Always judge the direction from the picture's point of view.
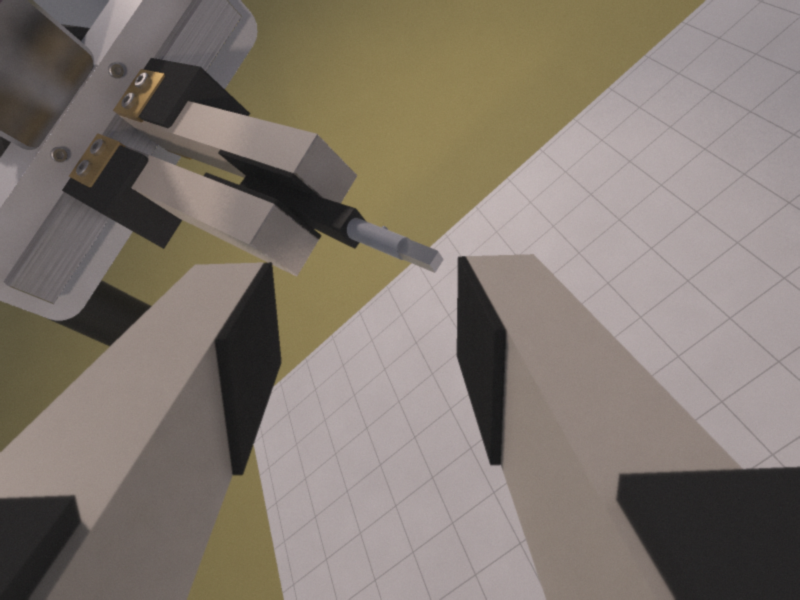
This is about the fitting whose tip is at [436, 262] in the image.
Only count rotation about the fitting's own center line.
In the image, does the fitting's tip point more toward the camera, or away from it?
toward
